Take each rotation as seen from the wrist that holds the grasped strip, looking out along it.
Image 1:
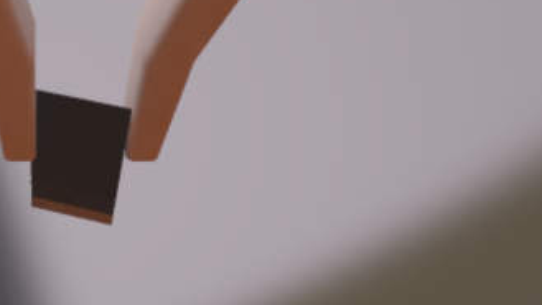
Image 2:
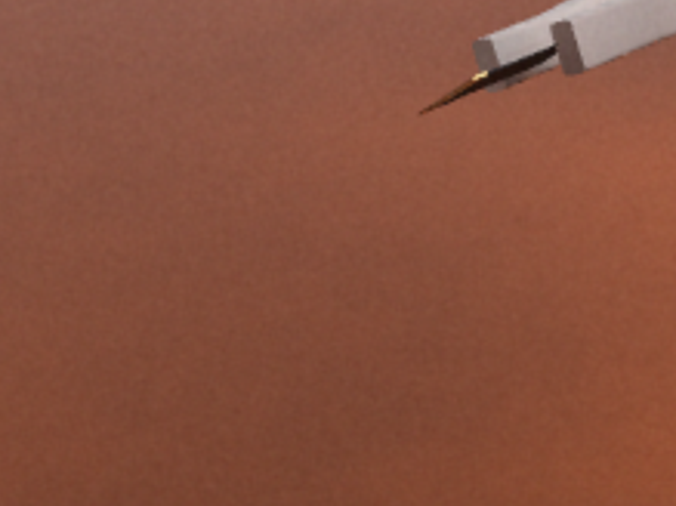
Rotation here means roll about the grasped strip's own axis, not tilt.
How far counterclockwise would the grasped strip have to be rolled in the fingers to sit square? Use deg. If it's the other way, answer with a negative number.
+15
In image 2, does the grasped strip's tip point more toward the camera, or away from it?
Toward
